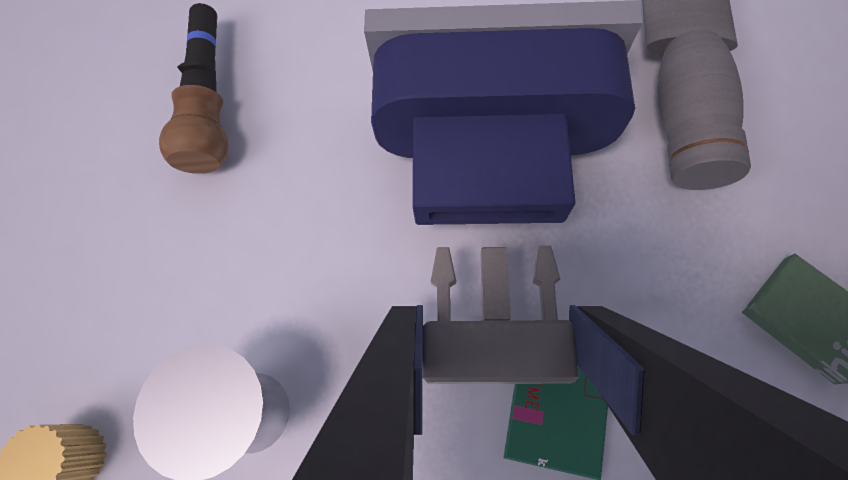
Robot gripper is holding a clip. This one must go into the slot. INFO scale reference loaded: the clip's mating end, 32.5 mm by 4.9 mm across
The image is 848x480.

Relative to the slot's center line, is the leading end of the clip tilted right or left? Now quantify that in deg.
0°

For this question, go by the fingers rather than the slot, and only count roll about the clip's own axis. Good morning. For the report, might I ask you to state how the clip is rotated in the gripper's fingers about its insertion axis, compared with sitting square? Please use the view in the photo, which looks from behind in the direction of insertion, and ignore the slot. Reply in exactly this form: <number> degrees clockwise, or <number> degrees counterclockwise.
3 degrees counterclockwise

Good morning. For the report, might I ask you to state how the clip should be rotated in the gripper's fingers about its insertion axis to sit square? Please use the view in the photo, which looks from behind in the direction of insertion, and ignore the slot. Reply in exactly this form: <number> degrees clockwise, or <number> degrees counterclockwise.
3 degrees clockwise

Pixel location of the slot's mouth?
(491, 215)

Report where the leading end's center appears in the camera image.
(493, 249)

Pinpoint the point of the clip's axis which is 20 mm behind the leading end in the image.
(496, 326)

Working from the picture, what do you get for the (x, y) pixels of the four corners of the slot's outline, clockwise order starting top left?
(428, 212), (557, 210), (553, 218), (429, 220)

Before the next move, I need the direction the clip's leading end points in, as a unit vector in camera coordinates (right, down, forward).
[0.00, -0.94, 0.34]

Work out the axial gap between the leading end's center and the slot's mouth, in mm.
9

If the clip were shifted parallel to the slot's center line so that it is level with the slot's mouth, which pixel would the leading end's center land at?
(491, 215)

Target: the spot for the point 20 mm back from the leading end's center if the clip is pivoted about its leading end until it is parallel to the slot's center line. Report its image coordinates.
(496, 326)
